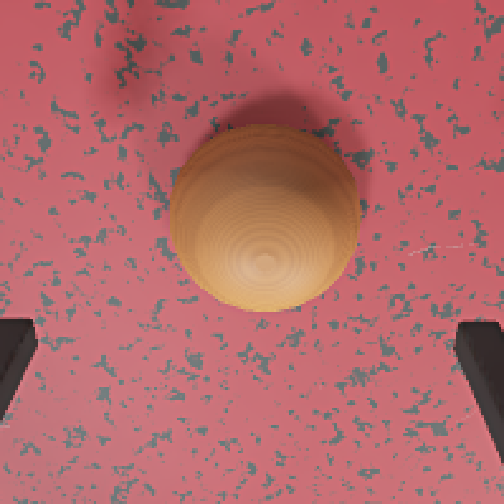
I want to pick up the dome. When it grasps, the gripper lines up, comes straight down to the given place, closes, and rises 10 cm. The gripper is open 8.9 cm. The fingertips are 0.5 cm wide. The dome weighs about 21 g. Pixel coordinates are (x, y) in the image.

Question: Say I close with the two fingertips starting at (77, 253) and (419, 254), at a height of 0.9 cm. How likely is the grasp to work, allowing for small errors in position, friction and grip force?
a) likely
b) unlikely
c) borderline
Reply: c
